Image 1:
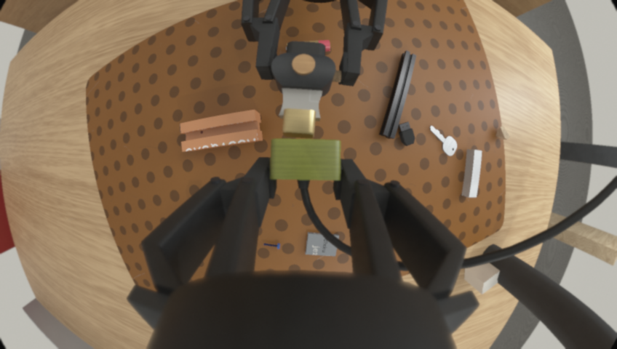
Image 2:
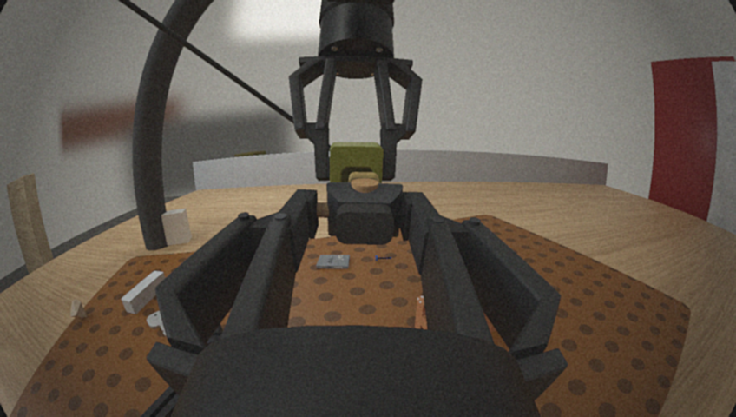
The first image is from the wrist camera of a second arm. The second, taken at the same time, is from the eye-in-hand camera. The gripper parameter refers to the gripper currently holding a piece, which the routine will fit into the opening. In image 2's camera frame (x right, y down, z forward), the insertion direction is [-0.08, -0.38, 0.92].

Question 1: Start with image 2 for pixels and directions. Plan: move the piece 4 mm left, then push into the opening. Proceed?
Not yet. Tilt the piece's back end 3.3° right, pivoting on its tip. Then make that move, and guide it straight in.
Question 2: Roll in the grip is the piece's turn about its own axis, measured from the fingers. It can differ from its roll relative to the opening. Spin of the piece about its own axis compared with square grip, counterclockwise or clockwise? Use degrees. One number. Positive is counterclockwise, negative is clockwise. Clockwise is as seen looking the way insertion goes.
+0.1
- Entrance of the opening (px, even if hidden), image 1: [304, 145]
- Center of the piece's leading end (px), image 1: [298, 135]
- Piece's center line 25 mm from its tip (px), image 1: [301, 96]
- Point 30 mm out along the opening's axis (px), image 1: [305, 96]
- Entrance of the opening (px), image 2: [357, 183]
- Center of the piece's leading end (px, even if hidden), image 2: [363, 185]
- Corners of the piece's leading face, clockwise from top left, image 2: [349, 172], [377, 173], [376, 199], [349, 198]
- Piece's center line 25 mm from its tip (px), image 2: [363, 199]
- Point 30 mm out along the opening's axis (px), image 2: [359, 199]
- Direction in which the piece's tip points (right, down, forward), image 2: [-0.02, -0.38, 0.92]
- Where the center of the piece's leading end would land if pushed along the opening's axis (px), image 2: [362, 183]
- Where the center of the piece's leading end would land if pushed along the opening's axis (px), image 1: [298, 144]
